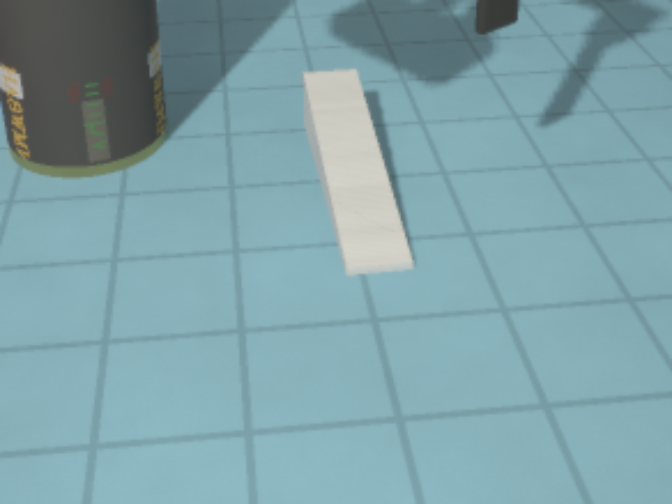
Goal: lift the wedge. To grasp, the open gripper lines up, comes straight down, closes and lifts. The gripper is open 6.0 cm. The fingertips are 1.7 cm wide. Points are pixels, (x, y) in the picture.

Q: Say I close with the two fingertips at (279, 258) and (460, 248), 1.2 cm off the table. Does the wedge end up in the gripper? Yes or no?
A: No
